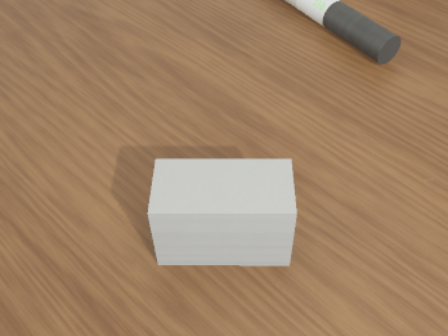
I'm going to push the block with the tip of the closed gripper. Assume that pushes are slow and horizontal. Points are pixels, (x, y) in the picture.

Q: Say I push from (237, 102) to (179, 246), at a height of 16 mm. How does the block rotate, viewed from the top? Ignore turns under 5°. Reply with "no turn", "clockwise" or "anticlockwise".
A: anticlockwise
